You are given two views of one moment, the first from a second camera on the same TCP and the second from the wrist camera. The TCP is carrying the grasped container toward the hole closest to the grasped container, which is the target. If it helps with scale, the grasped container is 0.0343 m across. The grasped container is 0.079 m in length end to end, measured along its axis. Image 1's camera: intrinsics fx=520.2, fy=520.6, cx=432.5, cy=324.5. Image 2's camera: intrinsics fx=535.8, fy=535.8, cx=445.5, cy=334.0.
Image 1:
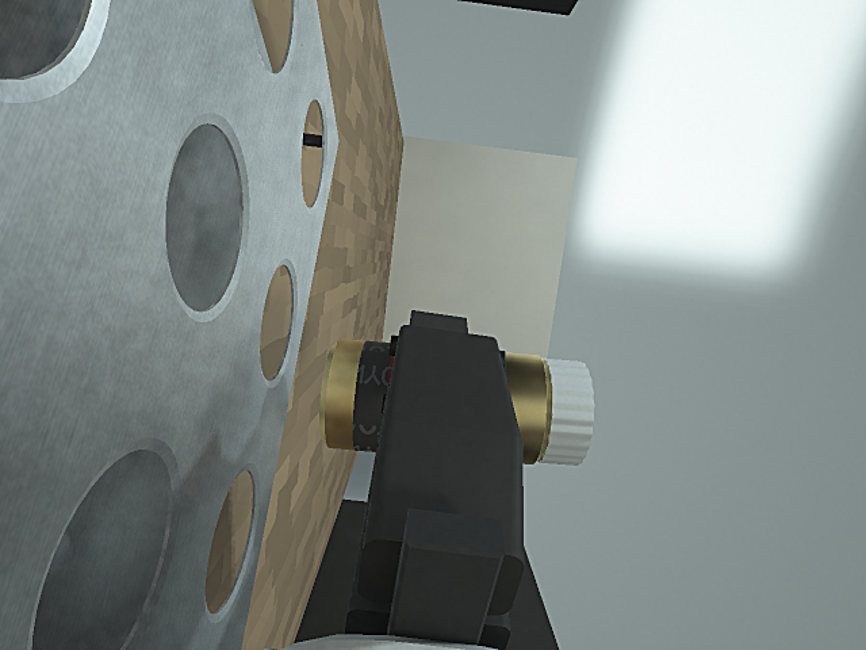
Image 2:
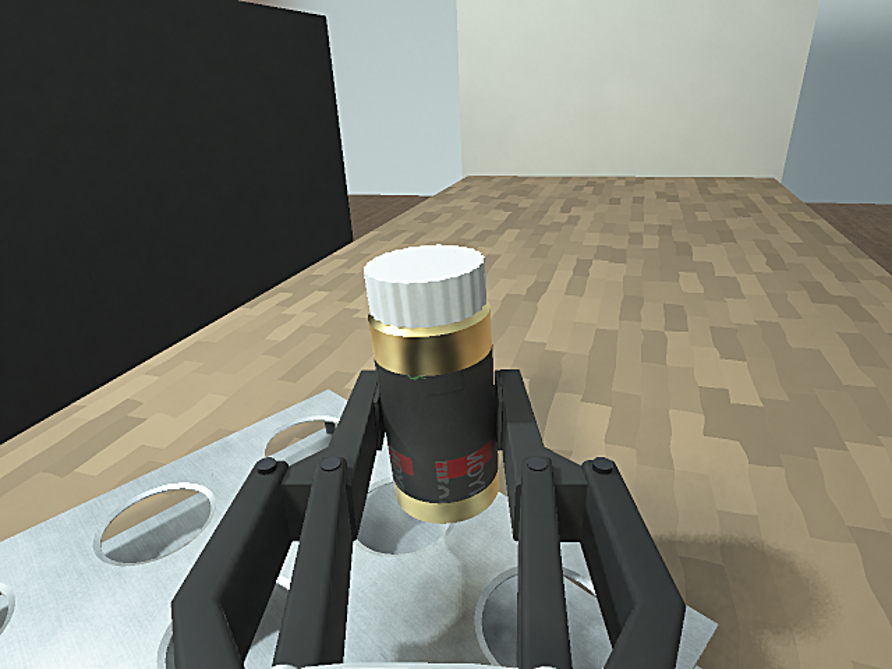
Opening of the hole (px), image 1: (280, 323)
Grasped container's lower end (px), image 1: (329, 392)
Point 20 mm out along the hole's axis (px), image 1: (344, 330)
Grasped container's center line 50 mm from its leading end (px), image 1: (487, 405)
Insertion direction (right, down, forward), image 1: [-0.99, -0.12, -0.03]
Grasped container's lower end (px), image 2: (447, 489)
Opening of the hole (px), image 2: (401, 512)
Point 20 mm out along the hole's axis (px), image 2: (396, 468)
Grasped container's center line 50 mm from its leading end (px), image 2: (433, 356)
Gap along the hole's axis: 17.9 mm
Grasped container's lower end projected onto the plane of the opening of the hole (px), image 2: (449, 530)
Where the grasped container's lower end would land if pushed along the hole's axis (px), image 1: (273, 385)

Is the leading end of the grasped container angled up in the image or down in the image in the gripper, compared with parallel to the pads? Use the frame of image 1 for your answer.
Down

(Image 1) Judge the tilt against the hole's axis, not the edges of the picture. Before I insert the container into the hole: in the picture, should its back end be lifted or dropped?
Dropped

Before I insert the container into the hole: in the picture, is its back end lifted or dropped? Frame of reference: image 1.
Lifted

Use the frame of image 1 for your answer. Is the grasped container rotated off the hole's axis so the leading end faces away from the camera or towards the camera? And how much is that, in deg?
Away, 1°
